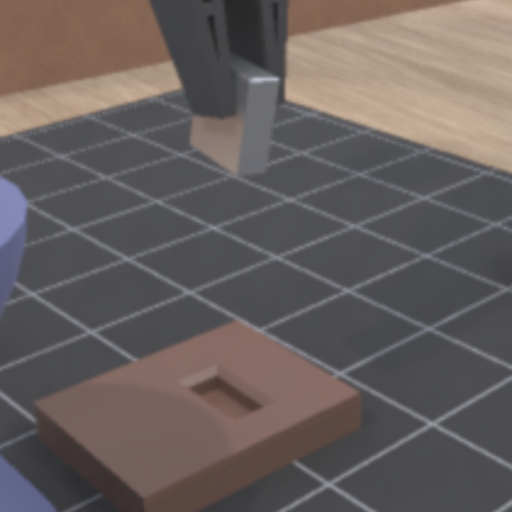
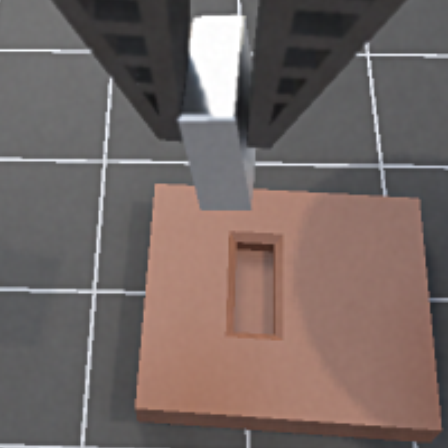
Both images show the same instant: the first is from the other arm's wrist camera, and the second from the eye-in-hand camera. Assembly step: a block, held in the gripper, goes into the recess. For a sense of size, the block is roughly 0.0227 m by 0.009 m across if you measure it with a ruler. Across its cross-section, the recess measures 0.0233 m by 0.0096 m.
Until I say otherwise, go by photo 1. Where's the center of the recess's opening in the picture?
(225, 391)

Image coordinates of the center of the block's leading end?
(226, 159)

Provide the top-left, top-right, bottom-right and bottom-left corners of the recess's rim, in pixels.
(187, 381), (216, 369), (264, 401), (235, 415)

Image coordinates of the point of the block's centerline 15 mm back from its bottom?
(234, 105)

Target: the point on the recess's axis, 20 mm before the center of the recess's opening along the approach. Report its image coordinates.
(220, 327)

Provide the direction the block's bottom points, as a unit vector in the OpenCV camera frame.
[-0.17, 0.92, 0.36]

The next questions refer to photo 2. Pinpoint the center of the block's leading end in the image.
(231, 160)

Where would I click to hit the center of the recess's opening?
(255, 283)

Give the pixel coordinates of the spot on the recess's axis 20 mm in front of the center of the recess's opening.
(261, 249)

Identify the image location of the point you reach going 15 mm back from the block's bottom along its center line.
(220, 107)

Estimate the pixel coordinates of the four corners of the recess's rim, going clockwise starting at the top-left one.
(236, 238), (275, 240), (275, 331), (234, 329)

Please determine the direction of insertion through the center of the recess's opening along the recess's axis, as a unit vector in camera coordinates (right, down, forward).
[0.03, 0.57, 0.82]

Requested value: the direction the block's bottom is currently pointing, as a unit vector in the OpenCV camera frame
[0.17, 0.66, 0.73]

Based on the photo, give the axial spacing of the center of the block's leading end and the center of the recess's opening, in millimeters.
64.9

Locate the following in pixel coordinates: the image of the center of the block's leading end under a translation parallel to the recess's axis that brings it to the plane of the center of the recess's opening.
(220, 294)

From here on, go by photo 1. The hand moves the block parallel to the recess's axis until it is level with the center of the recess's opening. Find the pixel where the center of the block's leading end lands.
(243, 375)

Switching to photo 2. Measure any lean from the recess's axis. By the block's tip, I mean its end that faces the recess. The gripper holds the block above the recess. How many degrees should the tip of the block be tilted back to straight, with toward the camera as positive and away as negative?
-6°

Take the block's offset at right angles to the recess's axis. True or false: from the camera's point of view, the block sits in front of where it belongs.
True

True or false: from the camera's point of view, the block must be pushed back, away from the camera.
True

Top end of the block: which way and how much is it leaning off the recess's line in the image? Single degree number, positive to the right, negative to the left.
-10°

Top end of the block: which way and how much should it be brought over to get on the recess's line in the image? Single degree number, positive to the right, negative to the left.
10°
